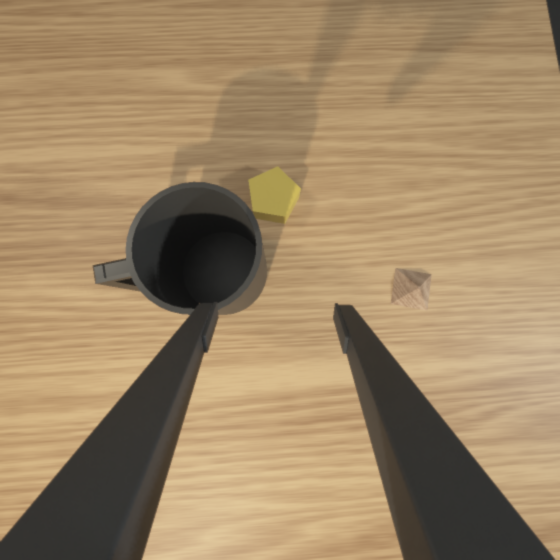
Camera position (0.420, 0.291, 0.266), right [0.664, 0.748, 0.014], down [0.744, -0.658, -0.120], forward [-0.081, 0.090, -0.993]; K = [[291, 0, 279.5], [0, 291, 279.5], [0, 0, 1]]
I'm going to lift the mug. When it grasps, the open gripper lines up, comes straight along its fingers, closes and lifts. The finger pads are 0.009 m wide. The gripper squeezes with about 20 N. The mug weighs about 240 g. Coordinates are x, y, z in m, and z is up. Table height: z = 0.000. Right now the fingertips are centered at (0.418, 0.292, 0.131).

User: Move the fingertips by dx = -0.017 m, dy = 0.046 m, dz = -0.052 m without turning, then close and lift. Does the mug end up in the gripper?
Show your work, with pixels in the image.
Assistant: Open fingertips: (271, 244) and (352, 245)
Their height above the table: 0.080 m
Way in: a finger hits the mug at (257, 266).
Answer: No.

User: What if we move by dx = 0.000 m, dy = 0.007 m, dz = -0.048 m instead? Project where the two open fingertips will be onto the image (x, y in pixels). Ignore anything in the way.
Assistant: (241, 303) and (326, 304)

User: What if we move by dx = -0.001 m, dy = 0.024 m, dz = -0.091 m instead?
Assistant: (263, 290) and (331, 290)

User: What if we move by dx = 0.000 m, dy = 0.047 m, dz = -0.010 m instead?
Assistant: (292, 248) and (397, 249)

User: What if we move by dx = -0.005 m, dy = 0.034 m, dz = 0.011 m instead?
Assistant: (265, 248) and (387, 250)
